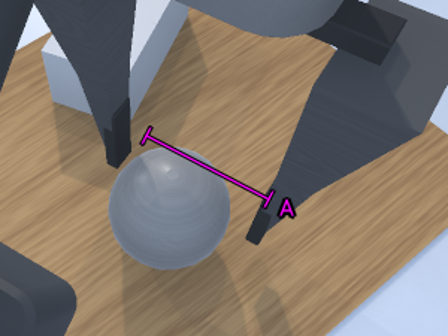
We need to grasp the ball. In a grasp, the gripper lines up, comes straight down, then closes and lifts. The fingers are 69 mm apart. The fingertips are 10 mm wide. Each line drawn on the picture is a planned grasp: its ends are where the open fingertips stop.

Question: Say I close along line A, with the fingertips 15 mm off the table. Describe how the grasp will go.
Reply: The fingers miss it, and close on air.
